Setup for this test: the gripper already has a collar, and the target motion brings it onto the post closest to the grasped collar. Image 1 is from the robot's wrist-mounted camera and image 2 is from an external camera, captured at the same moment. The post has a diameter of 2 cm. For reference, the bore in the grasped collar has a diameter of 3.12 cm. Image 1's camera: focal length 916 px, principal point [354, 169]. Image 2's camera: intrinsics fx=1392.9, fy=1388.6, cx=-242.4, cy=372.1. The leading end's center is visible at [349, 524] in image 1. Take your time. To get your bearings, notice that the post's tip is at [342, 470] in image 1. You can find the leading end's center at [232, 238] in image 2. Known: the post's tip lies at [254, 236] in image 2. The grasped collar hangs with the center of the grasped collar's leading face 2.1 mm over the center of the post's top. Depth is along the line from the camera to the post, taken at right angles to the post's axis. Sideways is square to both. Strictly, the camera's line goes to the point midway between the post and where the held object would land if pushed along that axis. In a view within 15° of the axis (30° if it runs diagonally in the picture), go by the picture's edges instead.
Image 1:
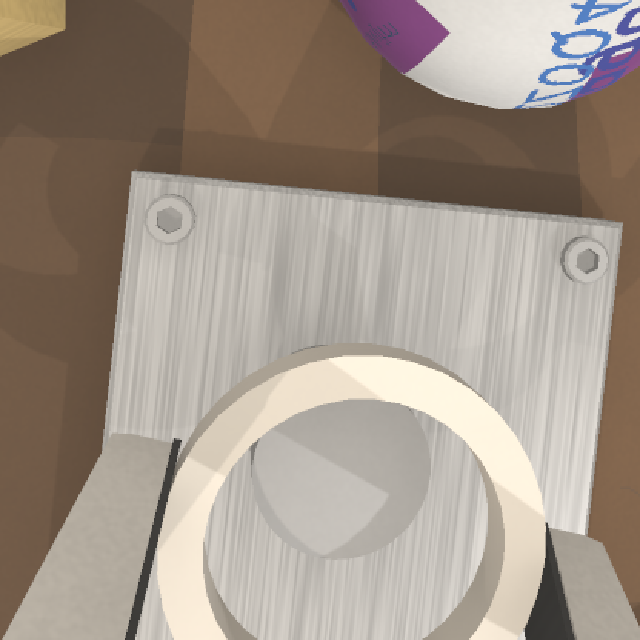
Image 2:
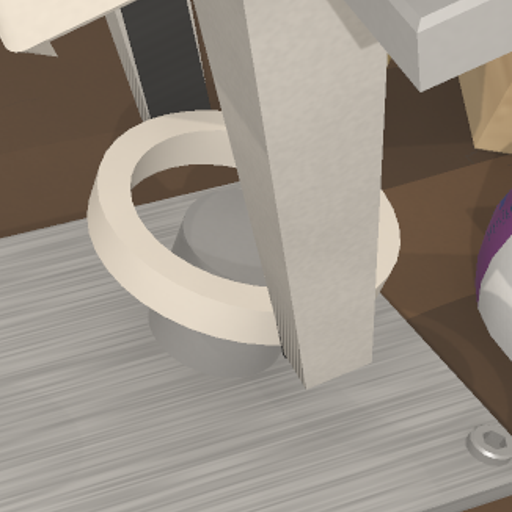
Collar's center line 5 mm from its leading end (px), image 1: [355, 544]
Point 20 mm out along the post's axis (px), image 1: [369, 549]
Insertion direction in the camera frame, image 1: [-0.13, -0.03, 0.99]
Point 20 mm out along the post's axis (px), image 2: [303, 124]
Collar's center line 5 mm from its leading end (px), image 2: [243, 211]
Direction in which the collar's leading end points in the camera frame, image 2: [-0.05, 0.65, 0.75]
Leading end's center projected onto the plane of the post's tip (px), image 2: [227, 249]
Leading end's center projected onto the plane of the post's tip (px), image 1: [346, 517]

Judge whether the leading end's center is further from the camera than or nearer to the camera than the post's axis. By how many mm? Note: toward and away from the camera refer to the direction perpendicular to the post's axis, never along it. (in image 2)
Nearer, 4.5 mm

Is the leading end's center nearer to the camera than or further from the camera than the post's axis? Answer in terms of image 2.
Nearer

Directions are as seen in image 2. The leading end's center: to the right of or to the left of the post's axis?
Left

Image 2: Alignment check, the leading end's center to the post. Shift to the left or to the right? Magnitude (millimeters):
Right, 2.6 mm
